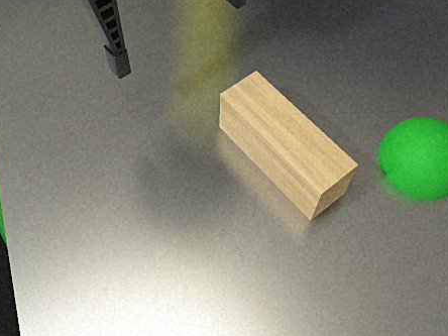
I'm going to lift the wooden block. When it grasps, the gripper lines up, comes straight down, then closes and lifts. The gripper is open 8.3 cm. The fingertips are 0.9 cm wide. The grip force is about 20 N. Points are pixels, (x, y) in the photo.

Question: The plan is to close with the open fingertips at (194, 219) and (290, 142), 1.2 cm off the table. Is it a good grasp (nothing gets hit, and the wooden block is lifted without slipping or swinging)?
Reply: No
